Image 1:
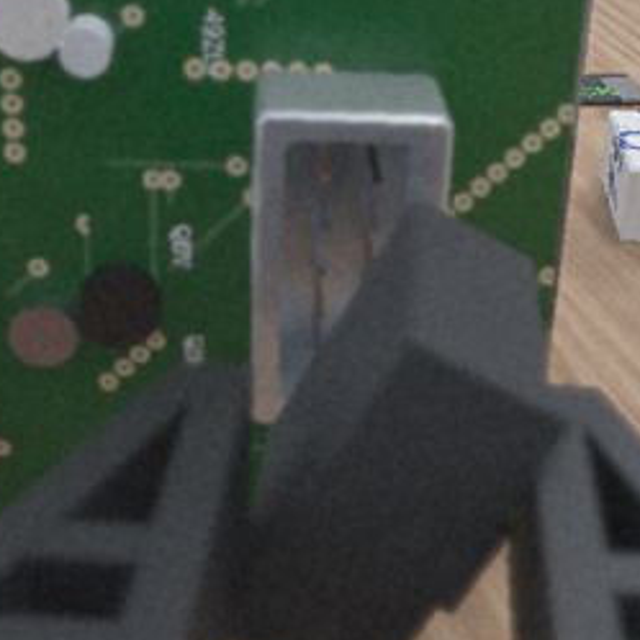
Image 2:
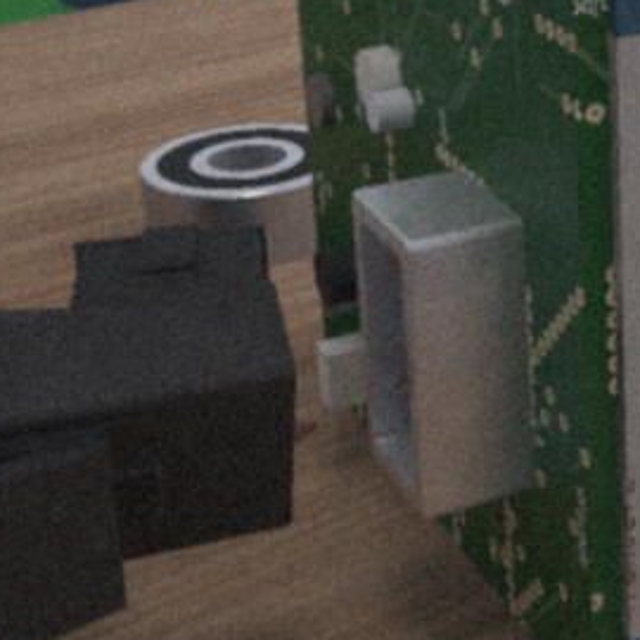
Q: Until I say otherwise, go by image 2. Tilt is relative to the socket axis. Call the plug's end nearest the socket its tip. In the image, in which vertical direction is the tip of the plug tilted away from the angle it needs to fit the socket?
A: Down
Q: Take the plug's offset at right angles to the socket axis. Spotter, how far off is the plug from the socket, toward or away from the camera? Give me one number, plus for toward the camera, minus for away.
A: +2 mm
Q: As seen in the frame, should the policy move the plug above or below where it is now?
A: Above
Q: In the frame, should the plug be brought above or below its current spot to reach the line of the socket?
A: Above
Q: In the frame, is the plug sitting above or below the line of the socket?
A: Below
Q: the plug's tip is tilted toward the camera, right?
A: yes
